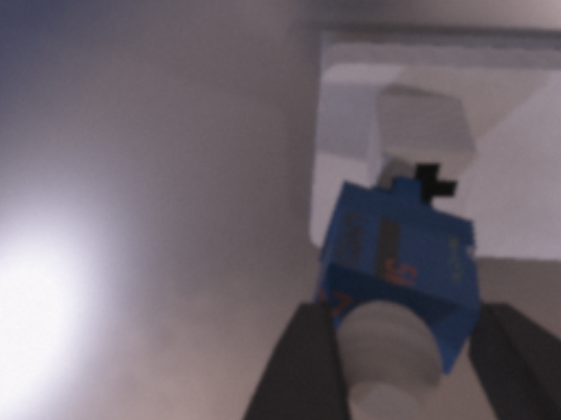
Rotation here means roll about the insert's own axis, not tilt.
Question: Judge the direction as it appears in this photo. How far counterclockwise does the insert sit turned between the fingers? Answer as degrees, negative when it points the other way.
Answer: -13
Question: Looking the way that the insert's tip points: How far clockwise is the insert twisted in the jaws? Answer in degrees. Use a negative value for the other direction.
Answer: 13
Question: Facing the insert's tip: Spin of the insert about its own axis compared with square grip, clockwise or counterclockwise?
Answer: Counterclockwise
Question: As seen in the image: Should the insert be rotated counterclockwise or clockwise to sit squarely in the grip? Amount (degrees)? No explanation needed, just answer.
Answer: Counterclockwise, 13°
